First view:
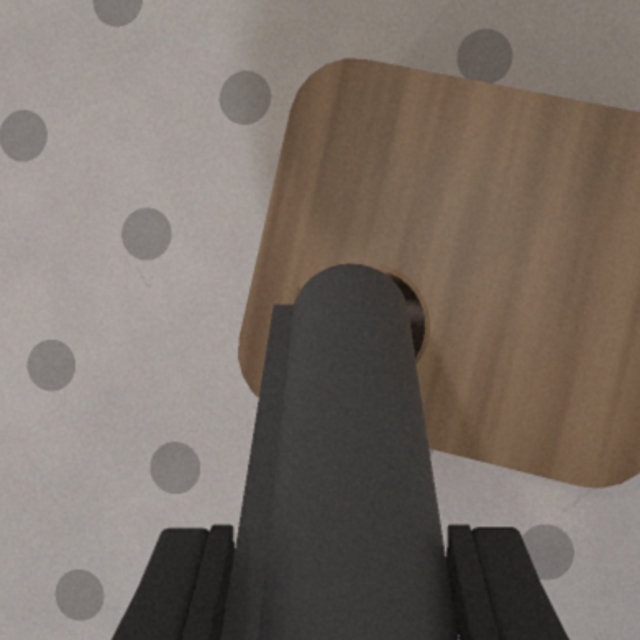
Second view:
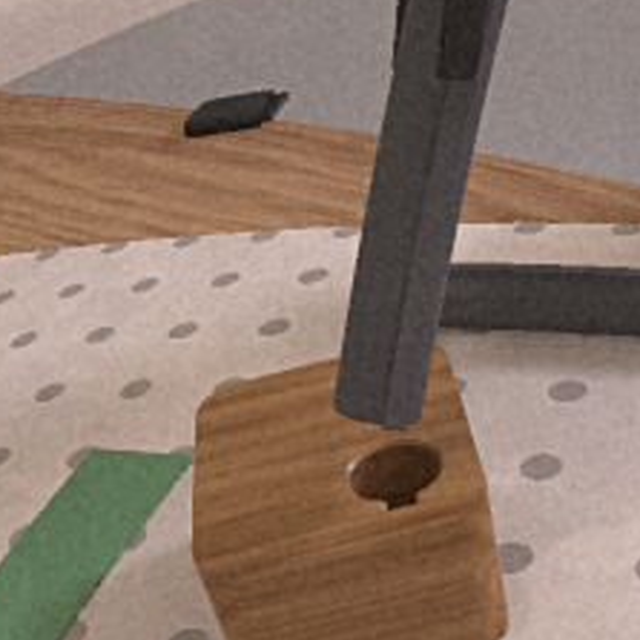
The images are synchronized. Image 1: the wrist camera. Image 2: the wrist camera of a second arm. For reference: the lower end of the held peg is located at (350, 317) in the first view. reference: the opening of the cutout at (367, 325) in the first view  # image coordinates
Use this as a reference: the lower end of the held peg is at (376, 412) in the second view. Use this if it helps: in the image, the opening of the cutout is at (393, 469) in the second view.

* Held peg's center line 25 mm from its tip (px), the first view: (351, 386)
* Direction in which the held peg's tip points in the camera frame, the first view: [-0.02, -0.42, 0.91]
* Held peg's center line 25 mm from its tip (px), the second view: (398, 289)
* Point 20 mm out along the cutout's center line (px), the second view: (375, 388)
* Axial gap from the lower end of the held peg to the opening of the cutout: 0.0148 m
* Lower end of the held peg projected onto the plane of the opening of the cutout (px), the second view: (390, 471)
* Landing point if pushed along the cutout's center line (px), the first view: (366, 320)
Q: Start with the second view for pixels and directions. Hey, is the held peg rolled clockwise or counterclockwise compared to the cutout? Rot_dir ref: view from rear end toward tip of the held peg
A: Counterclockwise
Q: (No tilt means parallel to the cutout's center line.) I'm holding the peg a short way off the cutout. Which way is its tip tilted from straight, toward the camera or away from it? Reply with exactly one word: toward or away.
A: toward
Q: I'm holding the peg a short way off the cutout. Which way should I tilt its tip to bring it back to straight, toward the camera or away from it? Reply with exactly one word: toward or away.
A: away
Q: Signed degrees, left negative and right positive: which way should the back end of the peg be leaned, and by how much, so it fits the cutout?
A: -20.9°
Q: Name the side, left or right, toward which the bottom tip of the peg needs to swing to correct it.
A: right
